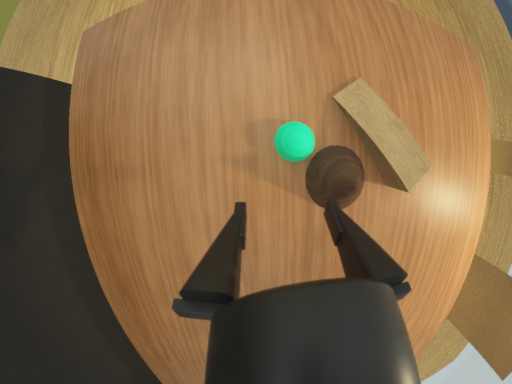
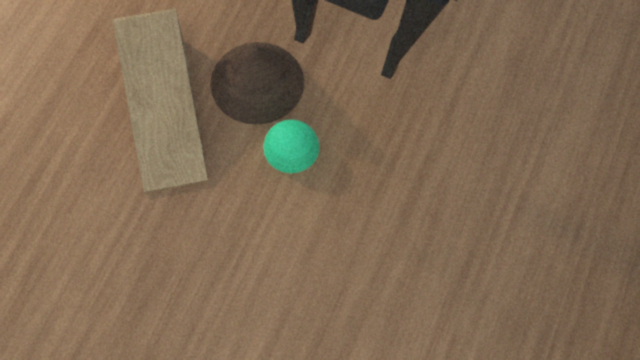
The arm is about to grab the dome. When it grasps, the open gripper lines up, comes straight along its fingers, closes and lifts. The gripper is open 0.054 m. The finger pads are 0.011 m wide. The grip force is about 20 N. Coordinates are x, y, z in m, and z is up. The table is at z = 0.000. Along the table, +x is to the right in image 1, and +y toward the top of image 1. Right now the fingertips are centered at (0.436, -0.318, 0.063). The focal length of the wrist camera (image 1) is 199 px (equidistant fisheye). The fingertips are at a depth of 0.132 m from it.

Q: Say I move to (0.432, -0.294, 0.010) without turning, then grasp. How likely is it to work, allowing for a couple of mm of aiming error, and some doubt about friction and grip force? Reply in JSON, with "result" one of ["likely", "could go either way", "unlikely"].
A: {"result": "unlikely"}
